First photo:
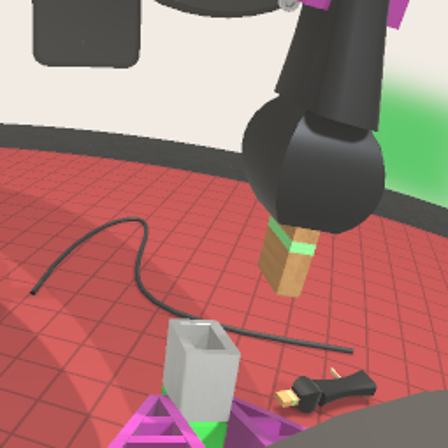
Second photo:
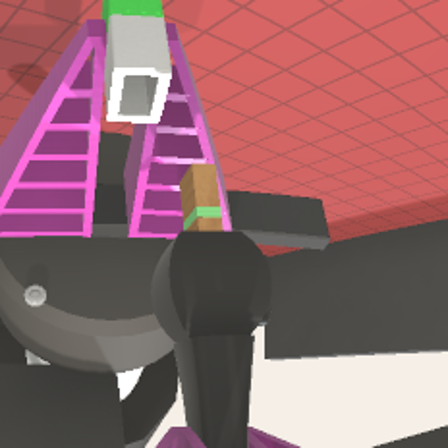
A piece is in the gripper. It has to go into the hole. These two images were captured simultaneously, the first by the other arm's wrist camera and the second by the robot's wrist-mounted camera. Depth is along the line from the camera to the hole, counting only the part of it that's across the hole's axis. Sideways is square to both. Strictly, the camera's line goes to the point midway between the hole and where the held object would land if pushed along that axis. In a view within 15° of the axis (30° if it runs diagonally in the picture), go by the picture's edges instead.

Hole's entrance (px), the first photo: (203,335)
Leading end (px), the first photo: (277,281)
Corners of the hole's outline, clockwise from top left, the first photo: (181,322), (209,323), (227,349), (196,348)
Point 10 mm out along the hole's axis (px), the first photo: (210,275)
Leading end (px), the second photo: (196,173)
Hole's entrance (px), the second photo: (138,96)
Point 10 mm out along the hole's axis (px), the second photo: (142,147)
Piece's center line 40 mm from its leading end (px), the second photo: (216,430)
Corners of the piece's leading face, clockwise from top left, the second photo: (191,163), (214,163), (200,182), (180,181)
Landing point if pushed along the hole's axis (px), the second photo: (189,117)
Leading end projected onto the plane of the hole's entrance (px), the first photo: (265,349)
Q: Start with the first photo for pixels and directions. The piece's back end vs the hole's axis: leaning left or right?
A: Right
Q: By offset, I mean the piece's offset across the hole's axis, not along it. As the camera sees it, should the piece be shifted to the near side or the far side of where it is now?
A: the far side
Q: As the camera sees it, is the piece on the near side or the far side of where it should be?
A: the near side
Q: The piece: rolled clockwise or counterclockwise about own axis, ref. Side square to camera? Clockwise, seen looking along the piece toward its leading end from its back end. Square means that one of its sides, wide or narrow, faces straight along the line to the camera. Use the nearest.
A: Counterclockwise
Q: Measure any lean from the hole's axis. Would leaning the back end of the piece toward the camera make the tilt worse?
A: Yes
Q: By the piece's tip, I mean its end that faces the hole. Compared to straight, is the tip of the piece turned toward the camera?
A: No
